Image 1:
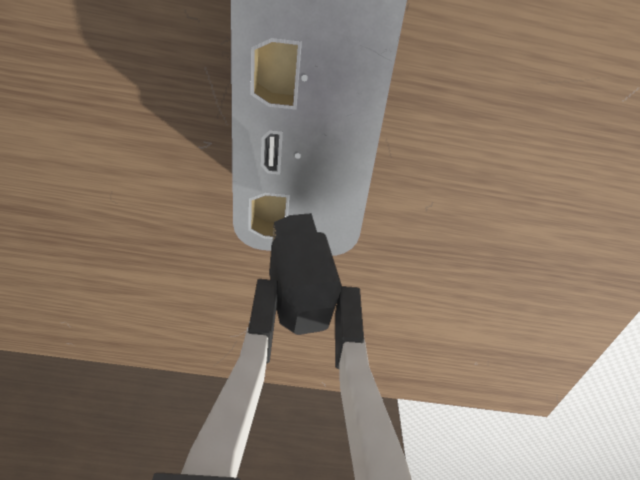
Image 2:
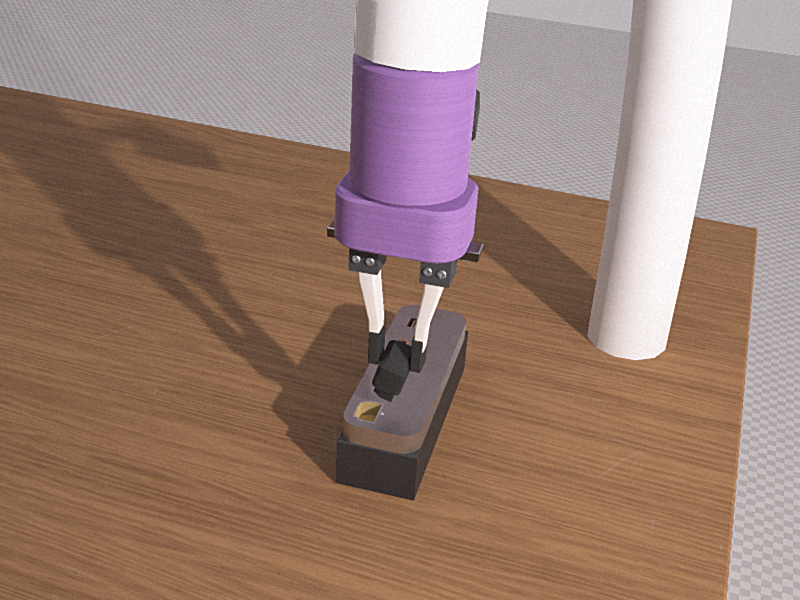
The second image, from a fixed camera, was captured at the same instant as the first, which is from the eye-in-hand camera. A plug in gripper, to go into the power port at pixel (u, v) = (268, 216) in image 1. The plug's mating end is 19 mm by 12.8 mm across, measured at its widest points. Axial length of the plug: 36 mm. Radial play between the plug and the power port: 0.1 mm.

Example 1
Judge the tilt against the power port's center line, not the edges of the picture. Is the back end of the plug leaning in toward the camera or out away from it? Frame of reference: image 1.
away

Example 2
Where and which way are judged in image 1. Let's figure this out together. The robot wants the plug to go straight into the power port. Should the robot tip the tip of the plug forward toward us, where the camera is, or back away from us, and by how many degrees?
Back away from us, 13 degrees.

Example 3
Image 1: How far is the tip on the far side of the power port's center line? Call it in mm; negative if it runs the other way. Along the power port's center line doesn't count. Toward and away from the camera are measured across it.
-6

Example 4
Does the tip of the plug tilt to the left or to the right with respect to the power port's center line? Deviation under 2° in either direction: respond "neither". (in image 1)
left

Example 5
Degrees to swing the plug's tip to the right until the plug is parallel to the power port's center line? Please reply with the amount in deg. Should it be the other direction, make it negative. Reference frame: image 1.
+17
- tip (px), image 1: [290, 232]
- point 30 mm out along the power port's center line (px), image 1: [258, 267]
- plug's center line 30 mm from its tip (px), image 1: [309, 305]
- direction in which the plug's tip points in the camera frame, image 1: [-0.24, -0.78, 0.59]
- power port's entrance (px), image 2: [367, 410]
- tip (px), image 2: [386, 387]
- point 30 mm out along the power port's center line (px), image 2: [369, 371]
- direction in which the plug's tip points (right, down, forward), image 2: [-0.25, 0.64, 0.73]
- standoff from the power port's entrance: 16 mm
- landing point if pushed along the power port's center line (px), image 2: [384, 408]
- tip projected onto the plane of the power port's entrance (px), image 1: [293, 206]
